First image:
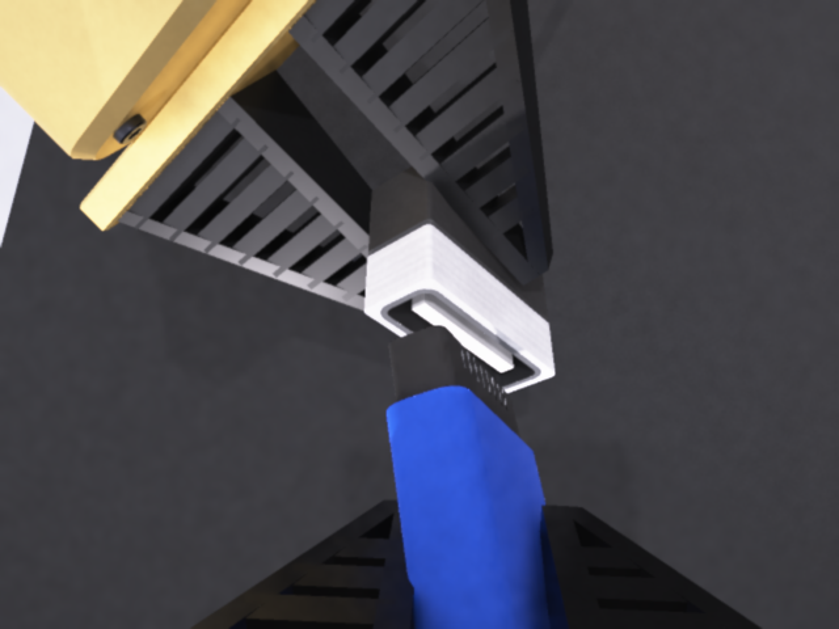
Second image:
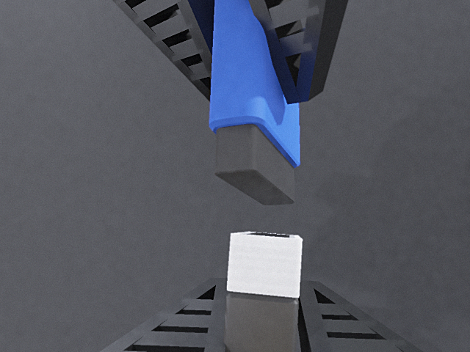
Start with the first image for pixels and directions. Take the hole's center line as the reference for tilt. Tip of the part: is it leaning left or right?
Left.
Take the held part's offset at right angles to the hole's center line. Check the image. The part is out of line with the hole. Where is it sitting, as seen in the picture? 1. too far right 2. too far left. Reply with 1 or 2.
2
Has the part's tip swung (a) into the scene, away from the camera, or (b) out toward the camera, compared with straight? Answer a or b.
b
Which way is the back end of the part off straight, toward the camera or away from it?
Away from the camera, by 5°.
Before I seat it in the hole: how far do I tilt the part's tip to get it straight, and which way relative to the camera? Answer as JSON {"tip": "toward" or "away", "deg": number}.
{"tip": "away", "deg": 5}
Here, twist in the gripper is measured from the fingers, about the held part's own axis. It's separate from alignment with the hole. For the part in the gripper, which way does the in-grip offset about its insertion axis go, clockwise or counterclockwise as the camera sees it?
counterclockwise
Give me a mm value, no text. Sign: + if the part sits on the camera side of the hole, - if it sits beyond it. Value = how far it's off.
6
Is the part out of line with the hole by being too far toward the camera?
Yes
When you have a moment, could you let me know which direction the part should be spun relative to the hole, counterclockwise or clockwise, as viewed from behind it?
Counterclockwise
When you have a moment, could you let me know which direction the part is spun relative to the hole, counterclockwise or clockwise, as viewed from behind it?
Clockwise
